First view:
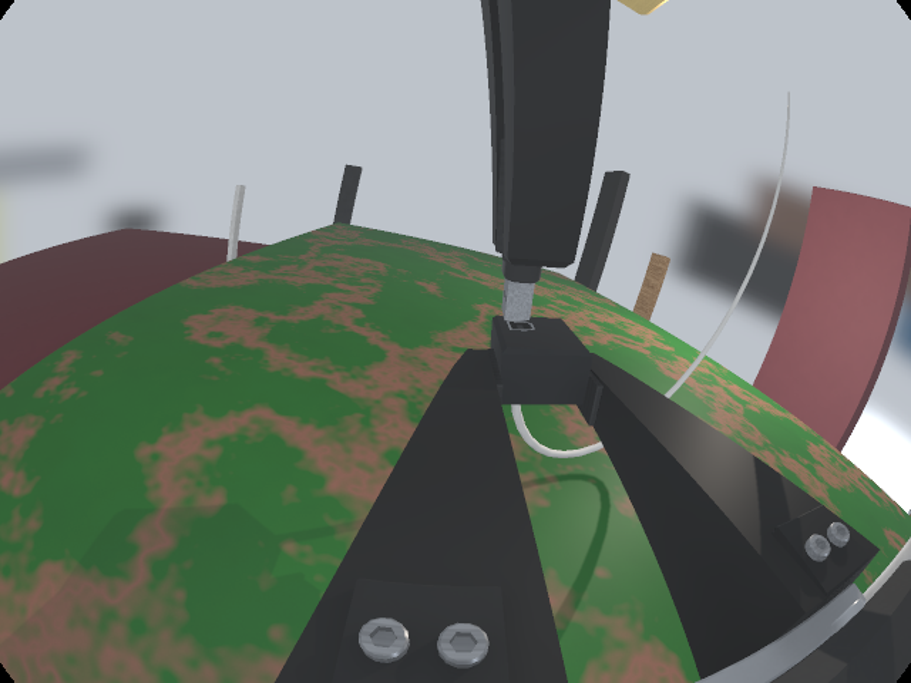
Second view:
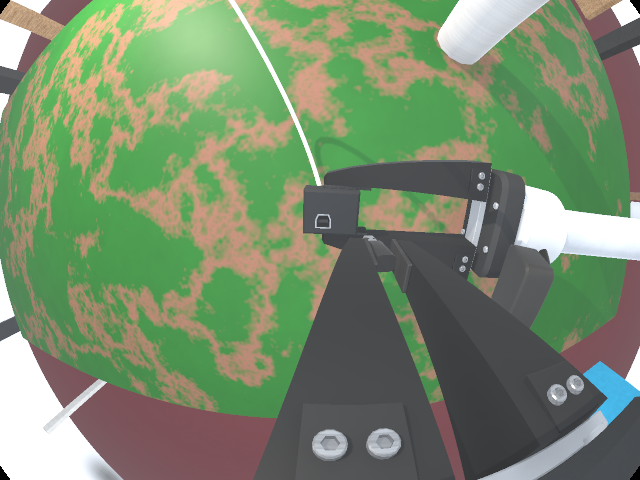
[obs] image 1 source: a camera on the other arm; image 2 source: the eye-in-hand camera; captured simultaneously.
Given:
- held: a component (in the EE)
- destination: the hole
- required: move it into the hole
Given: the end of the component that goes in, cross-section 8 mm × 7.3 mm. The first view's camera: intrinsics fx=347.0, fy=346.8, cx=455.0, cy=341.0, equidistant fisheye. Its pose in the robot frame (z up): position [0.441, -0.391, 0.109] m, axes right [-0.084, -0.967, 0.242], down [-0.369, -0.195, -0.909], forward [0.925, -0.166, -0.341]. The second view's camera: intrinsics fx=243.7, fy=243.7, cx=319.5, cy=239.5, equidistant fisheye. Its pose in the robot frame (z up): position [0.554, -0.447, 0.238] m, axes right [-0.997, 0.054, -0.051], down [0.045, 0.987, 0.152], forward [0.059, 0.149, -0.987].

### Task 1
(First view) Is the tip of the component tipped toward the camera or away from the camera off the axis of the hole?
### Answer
away
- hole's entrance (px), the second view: (323, 221)
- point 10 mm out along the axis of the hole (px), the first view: (523, 300)
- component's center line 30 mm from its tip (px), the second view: (383, 261)
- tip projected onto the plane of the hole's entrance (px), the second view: (364, 234)
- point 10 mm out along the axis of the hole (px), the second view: (322, 225)
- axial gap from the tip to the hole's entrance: 12.7 mm
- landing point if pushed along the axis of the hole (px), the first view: (511, 356)

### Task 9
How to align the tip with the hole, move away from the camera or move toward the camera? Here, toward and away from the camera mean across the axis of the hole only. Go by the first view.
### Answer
away

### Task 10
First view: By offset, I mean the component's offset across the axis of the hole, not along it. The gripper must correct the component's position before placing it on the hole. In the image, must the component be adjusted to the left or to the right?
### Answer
To the right
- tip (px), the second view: (367, 240)
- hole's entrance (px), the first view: (520, 325)
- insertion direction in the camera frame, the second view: [0.04, -0.36, 0.93]
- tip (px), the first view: (515, 315)

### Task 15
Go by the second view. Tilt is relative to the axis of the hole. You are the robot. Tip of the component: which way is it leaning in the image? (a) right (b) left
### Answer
b

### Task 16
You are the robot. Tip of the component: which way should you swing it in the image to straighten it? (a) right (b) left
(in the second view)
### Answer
a
